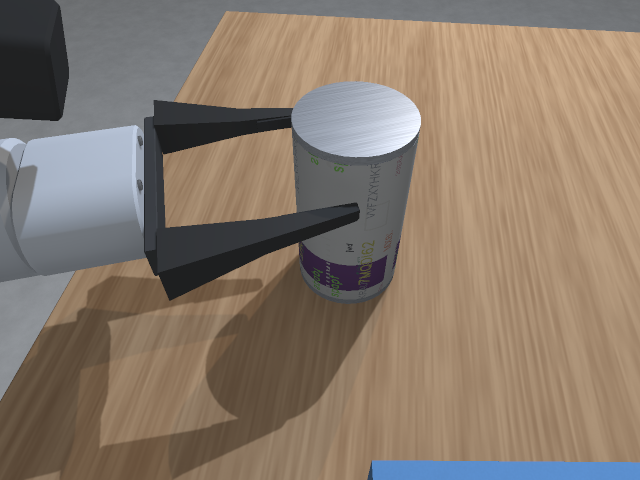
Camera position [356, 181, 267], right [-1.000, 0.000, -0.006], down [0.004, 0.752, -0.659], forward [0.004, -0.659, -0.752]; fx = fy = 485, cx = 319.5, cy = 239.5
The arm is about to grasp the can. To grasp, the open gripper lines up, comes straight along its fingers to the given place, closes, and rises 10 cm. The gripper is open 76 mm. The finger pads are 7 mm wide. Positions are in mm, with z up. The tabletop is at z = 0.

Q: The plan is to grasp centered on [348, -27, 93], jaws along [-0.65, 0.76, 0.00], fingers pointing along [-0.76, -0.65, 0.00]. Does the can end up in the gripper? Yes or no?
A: Yes
